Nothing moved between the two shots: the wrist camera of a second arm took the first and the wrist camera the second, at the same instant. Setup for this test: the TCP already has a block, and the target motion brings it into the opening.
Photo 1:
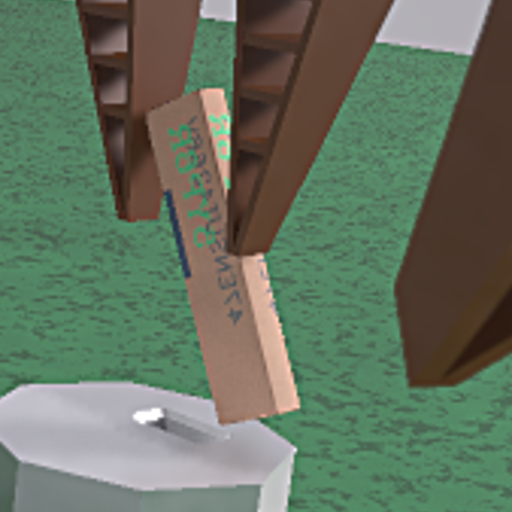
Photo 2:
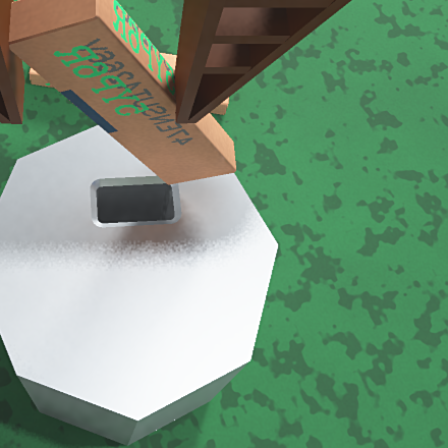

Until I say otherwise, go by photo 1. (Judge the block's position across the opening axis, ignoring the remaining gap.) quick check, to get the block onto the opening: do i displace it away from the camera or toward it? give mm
away from the camera, 4 mm
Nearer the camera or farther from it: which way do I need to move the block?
Farther from it.
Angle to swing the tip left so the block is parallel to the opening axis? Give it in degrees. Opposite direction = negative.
21
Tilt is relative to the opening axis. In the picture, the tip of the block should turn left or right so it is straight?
left
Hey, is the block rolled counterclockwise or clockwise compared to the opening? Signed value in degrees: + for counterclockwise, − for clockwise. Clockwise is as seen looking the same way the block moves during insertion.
-3
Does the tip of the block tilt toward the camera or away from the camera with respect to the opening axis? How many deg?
toward, 17°
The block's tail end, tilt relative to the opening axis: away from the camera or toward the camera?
away
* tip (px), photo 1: (259, 417)
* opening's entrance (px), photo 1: (182, 425)
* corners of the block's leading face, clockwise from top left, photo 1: (218, 426), (243, 420), (301, 408), (276, 414)
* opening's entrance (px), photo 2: (135, 200)
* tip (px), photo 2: (200, 163)
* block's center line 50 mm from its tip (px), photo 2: (80, 41)
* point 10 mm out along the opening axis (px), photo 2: (137, 181)
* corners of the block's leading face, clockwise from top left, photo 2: (165, 153), (233, 140), (237, 172), (166, 185)
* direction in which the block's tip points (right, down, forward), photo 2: [0.43, 0.42, 0.80]
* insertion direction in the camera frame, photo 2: [-0.01, 0.49, 0.87]
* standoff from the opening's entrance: 5 mm
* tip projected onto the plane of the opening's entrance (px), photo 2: (197, 172)
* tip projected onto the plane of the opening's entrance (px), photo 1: (255, 442)
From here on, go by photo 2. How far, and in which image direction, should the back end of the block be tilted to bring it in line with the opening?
25° to the right
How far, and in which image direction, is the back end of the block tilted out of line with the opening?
25° to the left
